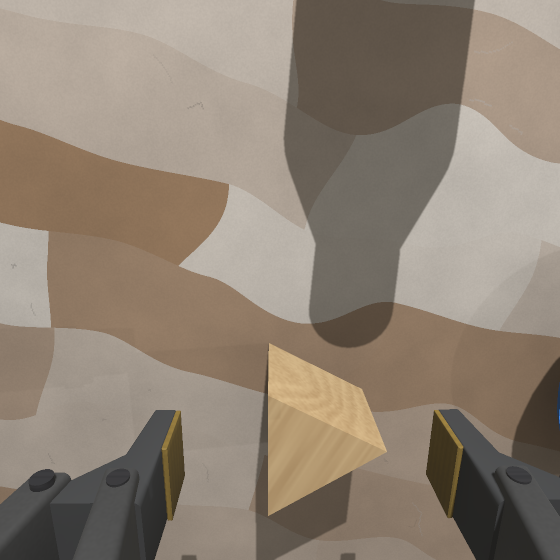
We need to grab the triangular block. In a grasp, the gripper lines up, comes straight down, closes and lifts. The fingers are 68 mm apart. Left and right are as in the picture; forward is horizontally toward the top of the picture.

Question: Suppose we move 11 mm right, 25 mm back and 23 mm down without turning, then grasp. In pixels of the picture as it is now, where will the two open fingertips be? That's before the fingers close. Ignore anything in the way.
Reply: [233, 461] and [428, 460]

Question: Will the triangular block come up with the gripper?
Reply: No.

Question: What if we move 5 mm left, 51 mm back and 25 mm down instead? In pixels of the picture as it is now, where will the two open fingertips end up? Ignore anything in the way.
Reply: [192, 515] and [376, 514]

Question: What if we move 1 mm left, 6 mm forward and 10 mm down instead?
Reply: [183, 404] and [414, 403]

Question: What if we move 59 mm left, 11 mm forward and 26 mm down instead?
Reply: [15, 364] and [225, 363]

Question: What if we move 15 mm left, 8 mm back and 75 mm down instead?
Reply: [186, 350] and [335, 350]
